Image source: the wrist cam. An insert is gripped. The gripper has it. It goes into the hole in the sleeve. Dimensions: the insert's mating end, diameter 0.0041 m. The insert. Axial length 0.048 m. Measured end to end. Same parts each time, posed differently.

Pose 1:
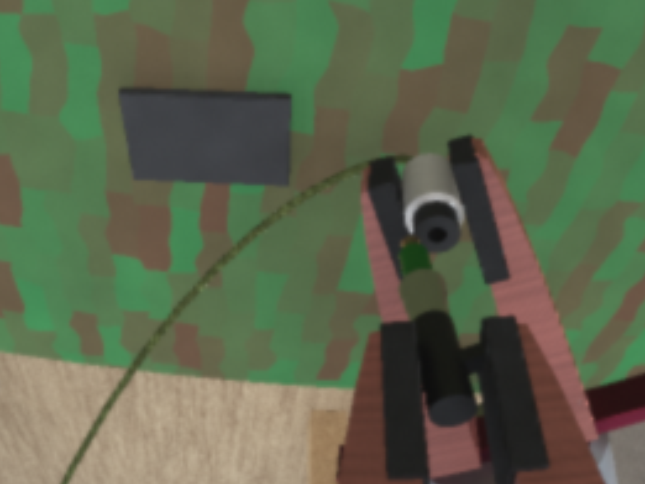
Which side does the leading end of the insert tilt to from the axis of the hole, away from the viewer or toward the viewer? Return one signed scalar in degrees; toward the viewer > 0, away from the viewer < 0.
0
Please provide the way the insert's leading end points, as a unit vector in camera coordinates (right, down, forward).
[-0.12, -0.49, 0.86]

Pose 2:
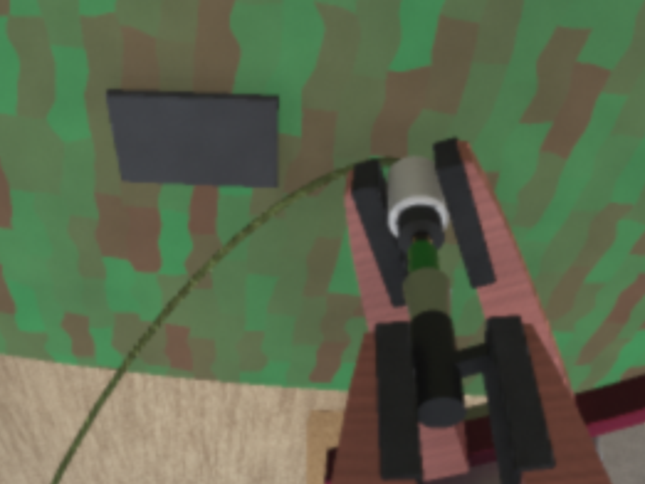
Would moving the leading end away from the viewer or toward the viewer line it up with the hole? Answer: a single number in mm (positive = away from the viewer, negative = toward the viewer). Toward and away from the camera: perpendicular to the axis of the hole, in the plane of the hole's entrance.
0
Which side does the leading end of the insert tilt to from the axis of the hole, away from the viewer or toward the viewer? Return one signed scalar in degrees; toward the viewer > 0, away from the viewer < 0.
0
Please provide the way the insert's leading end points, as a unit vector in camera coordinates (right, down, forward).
[-0.03, -0.51, 0.86]

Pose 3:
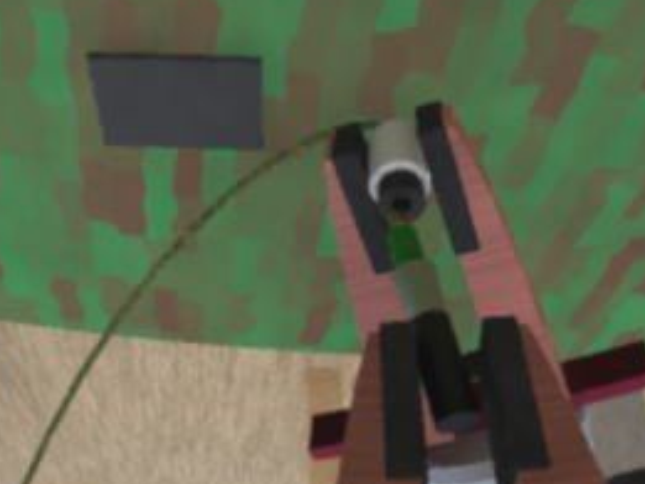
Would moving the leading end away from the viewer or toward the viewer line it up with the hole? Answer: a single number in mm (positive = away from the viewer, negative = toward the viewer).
0
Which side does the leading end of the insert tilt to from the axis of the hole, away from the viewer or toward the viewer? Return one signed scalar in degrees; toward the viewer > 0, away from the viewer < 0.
12
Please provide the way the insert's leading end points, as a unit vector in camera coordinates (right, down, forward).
[-0.22, -0.68, 0.70]

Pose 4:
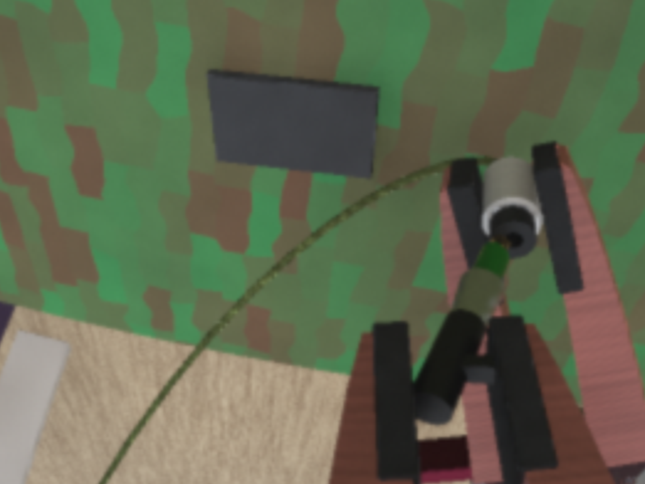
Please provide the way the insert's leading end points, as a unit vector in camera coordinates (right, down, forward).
[0.37, -0.49, 0.79]

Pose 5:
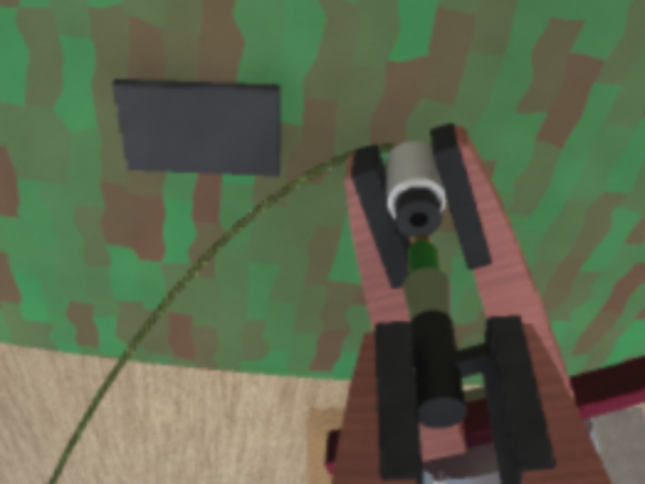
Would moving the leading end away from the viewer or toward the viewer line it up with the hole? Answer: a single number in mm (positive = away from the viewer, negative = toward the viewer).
0
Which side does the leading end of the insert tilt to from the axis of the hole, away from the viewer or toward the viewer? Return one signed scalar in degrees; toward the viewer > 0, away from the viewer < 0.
0
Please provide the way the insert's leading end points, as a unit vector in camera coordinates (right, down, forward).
[-0.03, -0.51, 0.86]

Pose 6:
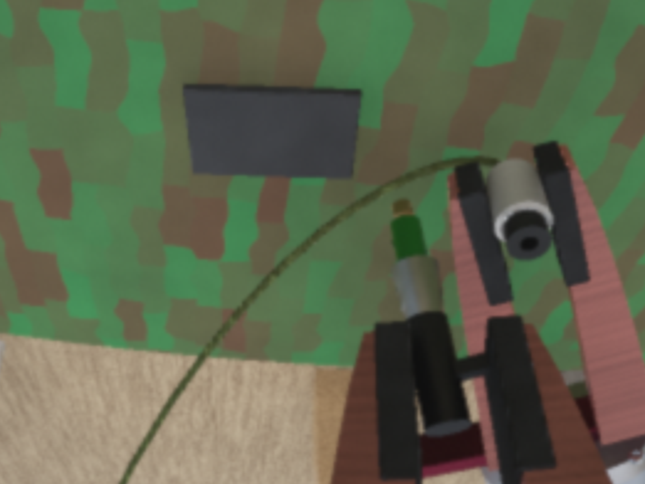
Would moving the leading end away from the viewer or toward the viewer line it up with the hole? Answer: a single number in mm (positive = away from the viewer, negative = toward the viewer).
20
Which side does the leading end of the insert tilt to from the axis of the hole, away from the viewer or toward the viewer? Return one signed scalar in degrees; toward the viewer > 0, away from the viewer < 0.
19
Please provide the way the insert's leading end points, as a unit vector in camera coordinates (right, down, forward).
[-0.16, -0.77, 0.61]

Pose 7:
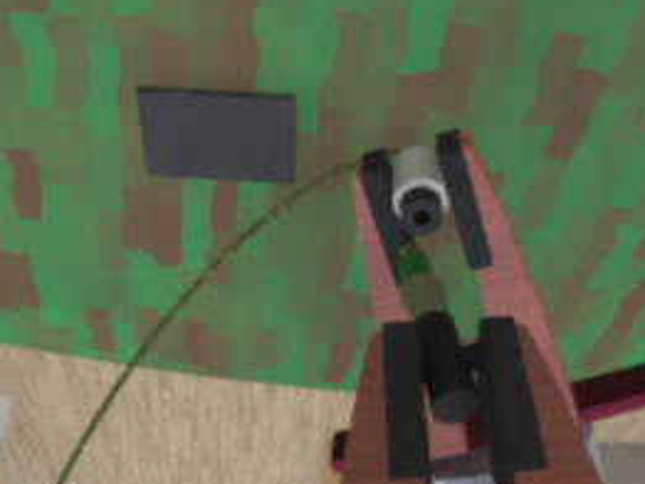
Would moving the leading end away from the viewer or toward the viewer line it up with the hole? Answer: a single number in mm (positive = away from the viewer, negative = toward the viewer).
2
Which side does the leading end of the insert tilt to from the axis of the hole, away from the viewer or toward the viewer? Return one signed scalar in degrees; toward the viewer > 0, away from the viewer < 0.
-2
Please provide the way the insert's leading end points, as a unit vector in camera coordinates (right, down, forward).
[-0.13, -0.43, 0.89]
